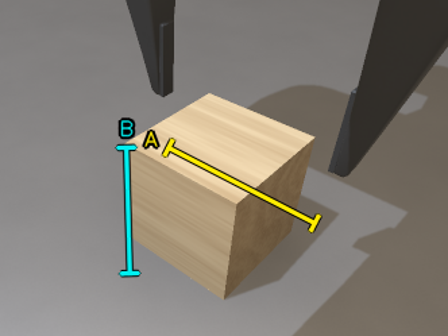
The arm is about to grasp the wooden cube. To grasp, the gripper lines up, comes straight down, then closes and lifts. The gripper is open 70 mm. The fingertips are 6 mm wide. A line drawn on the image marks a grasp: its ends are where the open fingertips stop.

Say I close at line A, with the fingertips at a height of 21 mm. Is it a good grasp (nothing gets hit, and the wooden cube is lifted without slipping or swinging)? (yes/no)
yes
